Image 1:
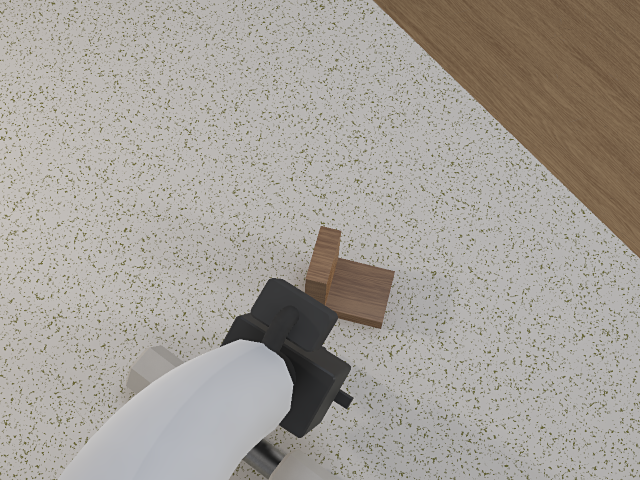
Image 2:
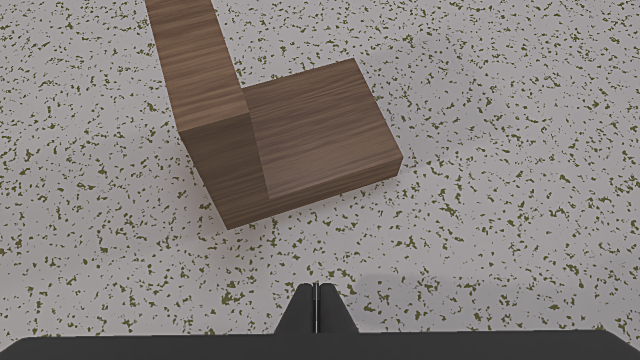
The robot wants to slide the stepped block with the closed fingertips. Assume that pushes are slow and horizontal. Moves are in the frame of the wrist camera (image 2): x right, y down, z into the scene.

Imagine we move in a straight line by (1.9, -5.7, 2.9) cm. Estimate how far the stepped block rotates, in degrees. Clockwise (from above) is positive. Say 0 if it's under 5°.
-25

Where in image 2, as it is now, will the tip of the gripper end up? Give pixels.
(365, 137)

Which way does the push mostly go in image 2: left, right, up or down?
up

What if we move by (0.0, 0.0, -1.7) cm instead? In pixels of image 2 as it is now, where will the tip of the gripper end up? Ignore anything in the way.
(315, 318)

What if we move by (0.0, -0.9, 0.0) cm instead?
(316, 274)

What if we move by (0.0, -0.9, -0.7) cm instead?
(316, 278)
